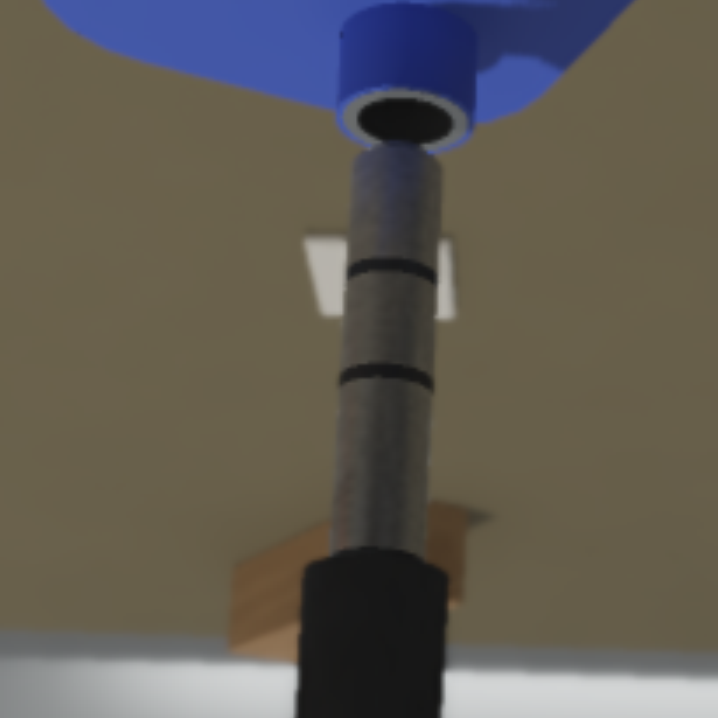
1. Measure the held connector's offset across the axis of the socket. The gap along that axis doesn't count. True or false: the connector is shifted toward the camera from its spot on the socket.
True
